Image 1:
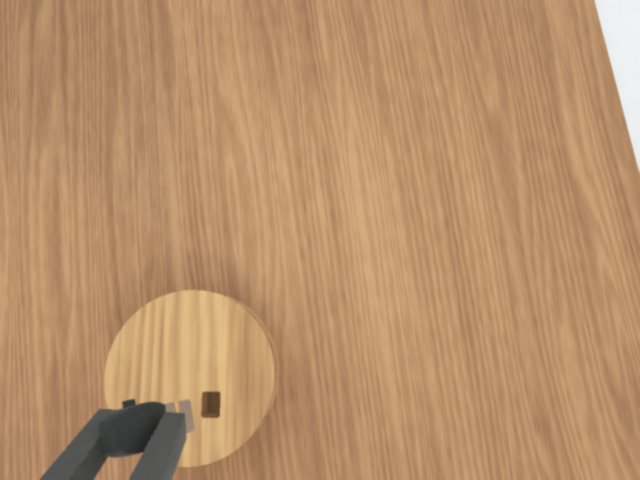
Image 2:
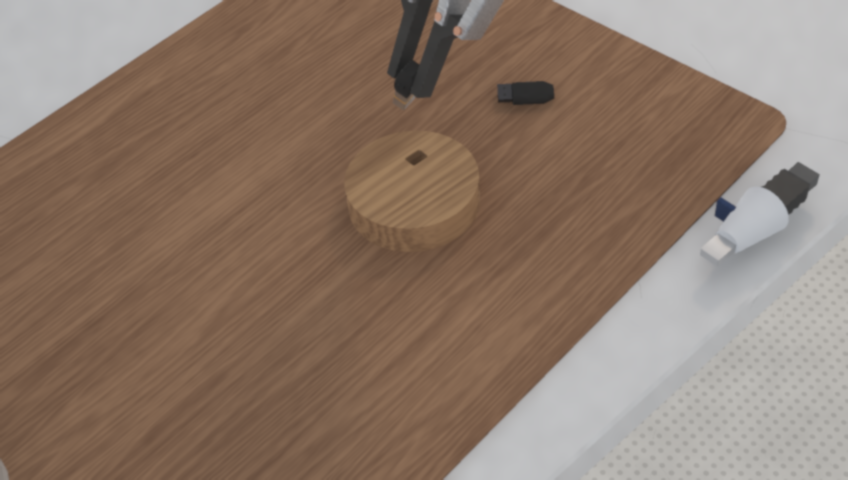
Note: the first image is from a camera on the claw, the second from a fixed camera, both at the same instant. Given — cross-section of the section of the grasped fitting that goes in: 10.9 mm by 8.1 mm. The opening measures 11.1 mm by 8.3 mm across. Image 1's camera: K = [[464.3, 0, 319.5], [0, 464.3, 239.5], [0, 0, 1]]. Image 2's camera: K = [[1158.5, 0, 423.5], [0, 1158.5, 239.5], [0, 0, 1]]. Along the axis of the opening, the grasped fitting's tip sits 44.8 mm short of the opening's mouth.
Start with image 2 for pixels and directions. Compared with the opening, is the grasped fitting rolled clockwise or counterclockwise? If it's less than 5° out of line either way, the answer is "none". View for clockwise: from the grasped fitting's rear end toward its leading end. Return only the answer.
counterclockwise

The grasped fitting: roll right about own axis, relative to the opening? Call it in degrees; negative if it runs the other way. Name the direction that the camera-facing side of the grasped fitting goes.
14

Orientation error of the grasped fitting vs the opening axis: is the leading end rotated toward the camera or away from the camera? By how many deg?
away, 18°

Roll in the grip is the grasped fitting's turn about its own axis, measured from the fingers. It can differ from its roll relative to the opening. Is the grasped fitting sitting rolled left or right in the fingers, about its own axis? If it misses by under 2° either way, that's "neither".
right

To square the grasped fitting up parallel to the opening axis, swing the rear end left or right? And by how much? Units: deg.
left, 11°

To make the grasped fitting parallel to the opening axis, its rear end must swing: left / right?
left

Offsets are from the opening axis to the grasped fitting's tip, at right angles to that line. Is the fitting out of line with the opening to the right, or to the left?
left

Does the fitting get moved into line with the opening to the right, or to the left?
right
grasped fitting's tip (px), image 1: (183, 416)
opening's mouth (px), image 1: (210, 404)
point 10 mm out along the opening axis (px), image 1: (204, 408)
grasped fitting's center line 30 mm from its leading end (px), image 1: (115, 434)
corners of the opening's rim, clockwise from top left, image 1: (201, 391), (220, 391), (219, 417), (201, 418)
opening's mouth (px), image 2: (416, 157)
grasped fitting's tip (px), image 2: (403, 100)
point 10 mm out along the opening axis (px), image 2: (415, 145)
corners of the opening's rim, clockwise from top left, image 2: (404, 158), (419, 149), (428, 156), (413, 166)
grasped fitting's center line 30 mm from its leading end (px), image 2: (411, 70)
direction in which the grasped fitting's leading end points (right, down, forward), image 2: [-0.15, 0.40, 0.90]
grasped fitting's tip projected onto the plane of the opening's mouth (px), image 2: (409, 158)
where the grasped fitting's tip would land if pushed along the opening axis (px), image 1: (215, 396)

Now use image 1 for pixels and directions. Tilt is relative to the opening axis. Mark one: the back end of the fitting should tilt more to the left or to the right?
right

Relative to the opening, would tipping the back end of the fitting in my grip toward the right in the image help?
Yes
